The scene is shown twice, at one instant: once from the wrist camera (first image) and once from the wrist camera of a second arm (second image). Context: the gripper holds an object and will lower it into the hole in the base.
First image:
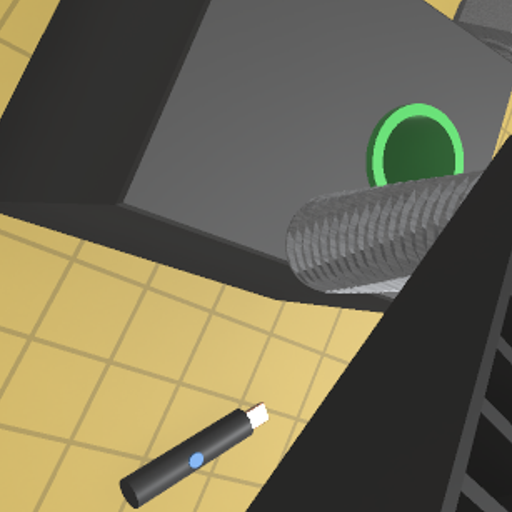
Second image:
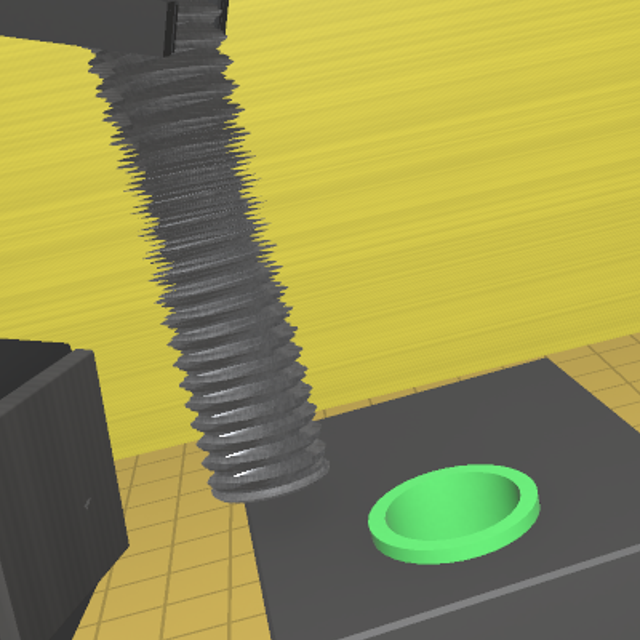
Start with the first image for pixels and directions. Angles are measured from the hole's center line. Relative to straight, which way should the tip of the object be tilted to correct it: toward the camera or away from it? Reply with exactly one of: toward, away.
toward
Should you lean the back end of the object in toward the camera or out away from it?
away
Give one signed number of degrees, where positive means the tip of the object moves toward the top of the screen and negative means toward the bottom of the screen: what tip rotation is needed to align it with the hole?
5
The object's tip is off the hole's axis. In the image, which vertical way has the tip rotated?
Down
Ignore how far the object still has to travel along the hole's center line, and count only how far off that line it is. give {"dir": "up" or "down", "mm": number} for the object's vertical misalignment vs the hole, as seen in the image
{"dir": "down", "mm": 17.6}
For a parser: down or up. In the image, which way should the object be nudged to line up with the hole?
up
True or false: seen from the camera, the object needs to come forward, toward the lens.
False
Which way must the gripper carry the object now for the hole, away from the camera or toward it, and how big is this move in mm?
Away from the camera, 25.5 mm.
